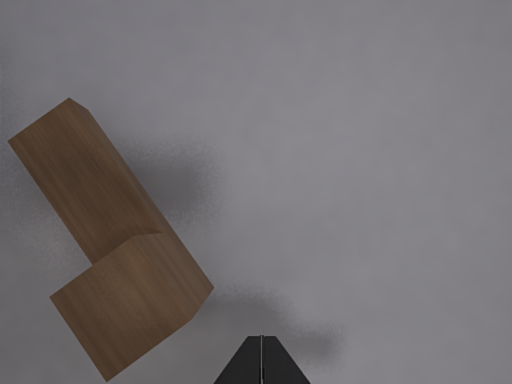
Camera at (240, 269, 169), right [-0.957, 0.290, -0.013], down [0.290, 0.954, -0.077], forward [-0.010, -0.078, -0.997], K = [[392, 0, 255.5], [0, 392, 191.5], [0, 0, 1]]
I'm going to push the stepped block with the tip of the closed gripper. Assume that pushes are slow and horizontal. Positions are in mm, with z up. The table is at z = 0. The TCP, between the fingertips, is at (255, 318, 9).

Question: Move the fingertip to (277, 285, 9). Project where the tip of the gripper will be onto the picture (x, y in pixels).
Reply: (185, 285)

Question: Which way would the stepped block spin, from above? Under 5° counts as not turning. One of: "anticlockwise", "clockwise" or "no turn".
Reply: no turn
